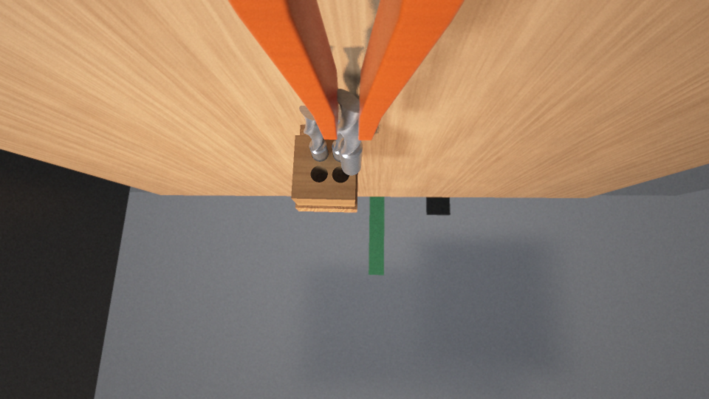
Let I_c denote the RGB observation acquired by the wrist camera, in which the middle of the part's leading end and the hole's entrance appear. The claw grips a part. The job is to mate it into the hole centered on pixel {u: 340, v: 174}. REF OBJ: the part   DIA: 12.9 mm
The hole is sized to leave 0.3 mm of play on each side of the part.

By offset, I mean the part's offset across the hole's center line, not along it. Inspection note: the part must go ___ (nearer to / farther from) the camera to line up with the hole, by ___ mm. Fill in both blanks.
Farther from, 5.5 mm
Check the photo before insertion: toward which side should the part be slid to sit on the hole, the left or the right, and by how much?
The left, 8.0 mm
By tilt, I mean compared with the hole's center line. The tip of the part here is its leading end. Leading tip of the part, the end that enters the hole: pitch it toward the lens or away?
Toward the lens
